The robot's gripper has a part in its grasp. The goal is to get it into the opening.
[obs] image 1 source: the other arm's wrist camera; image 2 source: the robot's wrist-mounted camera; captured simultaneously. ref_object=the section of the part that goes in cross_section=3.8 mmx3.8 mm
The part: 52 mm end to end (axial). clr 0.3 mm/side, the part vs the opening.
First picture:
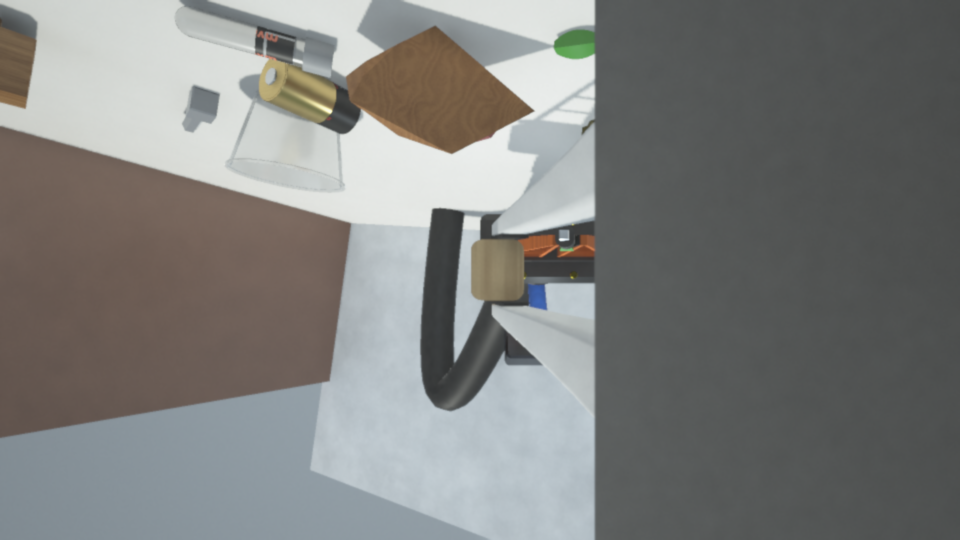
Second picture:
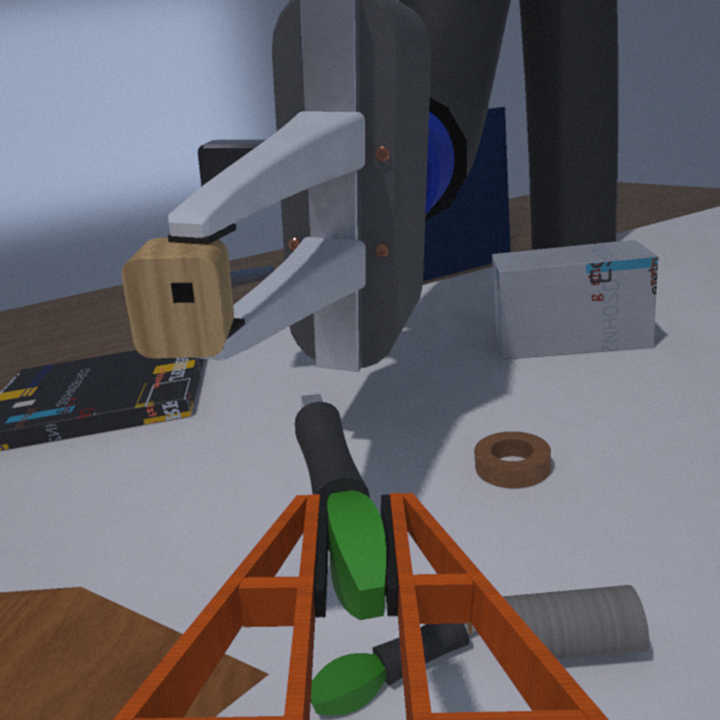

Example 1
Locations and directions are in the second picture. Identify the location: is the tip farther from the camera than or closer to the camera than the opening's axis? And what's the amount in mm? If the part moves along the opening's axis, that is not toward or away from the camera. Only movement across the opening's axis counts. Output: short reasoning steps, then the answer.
Tip at [311, 402], opening at [182, 292]
Gap along the axis ≈ 14.3 mm
Pushed straight in, it lands at [311, 370]
Its miss has a component of 43.7 px farther from the camera
Scale that way ≈ 4.39 px/mm
Offset = 43.7 / 4.39 = 10.0 mm
=> farther, 10.0 mm
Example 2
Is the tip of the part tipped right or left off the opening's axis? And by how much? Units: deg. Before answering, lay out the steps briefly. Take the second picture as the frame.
Tip at [311, 402]
50 mm back along its center line: [369, 593]
If it were straight, that would be at [307, 599]
The difference has a component of 58.3 px right
At about 7.83 px/mm, that's 58.3 / 7.83 = 7.4 mm
Its tail end leans asin(7.4 / 50) = 9° that way, so its tip points left
=> left, 9°
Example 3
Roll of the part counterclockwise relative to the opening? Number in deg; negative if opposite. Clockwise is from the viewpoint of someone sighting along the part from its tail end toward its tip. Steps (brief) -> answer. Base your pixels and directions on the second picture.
Across its tip, its midline runs from [301, 404] to [320, 401]
Matched to the opening, that would run from [301, 404] to [320, 401]
So it's rolled about 0°
=> 0
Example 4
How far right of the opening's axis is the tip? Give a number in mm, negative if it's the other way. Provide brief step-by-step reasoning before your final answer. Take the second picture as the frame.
Tip at [311, 402], opening at [182, 292]
Gap along the axis ≈ 14.3 mm
Pushed straight in, it lands at [311, 370]
Its miss has a component of 144.0 px right
Scale that way ≈ 4.86 px/mm
Offset = 144.0 / 4.86 = 29.6 mm
=> 29.6
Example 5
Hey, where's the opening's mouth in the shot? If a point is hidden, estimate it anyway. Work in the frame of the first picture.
[503, 278]
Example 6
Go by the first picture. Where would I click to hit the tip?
[563, 234]
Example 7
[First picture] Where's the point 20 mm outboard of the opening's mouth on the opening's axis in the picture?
[504, 278]
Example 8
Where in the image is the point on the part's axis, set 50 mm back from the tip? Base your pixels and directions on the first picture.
[567, 241]
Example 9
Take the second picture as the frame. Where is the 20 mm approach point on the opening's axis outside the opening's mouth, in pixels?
[160, 330]
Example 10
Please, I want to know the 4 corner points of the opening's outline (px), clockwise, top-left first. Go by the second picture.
[170, 282], [192, 282], [194, 302], [173, 303]
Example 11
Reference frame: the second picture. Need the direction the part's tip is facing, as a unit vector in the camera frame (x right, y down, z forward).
[-0.21, -0.42, 0.88]
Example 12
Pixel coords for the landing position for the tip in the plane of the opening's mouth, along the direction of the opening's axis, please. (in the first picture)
[568, 231]
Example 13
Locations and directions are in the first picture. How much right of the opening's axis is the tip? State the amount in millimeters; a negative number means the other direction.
25.2
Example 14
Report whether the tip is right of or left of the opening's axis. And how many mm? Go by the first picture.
right, 25.2 mm
